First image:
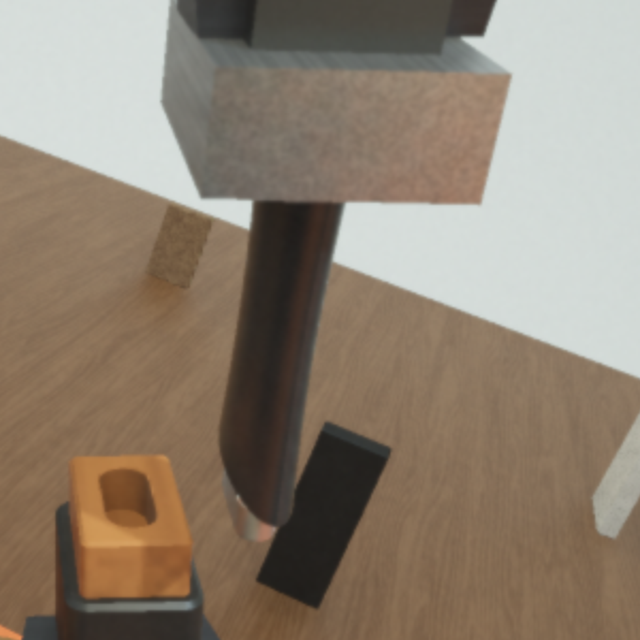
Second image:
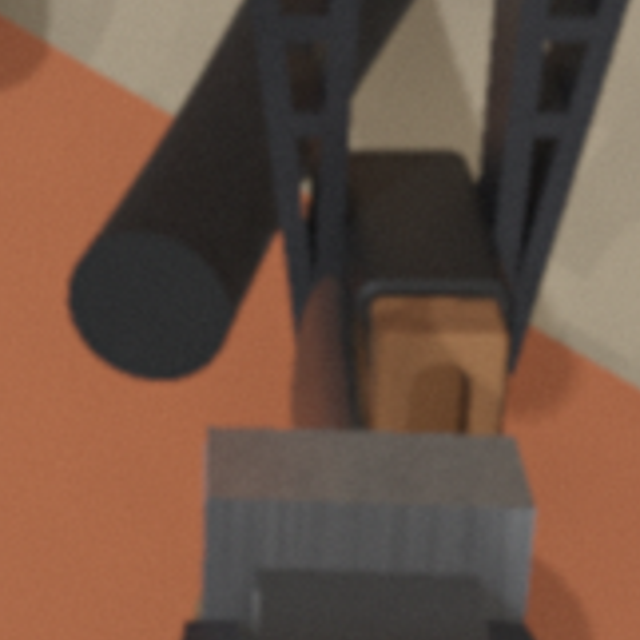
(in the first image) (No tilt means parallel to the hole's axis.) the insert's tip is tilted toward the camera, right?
no

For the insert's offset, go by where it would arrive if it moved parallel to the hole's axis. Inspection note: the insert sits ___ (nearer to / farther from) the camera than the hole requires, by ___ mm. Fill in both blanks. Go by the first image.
Nearer to, 6.4 mm

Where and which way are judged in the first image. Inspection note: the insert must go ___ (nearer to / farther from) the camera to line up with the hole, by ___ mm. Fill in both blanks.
Farther from, 6.4 mm

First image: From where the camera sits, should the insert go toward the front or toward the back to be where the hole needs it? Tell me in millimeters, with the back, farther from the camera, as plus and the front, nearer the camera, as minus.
+6.4 mm

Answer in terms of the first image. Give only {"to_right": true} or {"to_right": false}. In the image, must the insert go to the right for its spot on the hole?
{"to_right": false}

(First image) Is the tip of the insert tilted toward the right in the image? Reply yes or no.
no

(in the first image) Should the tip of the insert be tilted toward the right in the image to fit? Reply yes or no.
yes

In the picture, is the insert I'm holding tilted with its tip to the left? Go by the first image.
Yes
